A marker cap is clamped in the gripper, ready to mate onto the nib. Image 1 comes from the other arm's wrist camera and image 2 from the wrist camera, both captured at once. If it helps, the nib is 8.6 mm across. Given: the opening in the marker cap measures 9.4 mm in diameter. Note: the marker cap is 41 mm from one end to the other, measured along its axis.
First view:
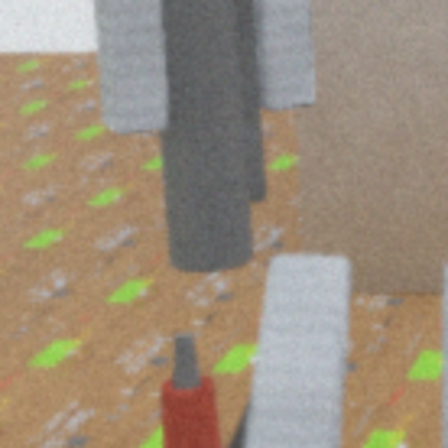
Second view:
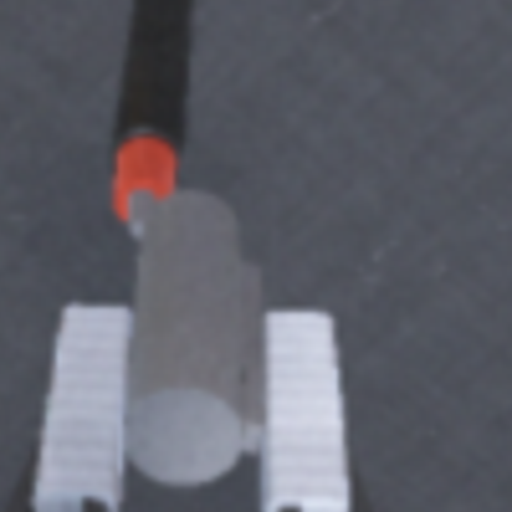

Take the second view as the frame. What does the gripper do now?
Shift the marker cap 6.7 mm left and 5.5 mm to the far side. Then slide it straight on.
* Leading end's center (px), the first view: (212, 260)
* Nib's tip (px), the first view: (183, 335)
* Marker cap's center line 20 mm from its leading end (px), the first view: (202, 127)
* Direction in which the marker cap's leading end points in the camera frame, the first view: [0.06, 0.99, 0.15]
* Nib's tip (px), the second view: (139, 229)
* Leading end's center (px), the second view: (190, 231)
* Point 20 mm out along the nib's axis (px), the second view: (130, 314)
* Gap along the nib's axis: 8.5 mm
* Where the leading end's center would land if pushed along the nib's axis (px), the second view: (192, 198)
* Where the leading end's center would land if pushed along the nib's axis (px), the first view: (216, 315)
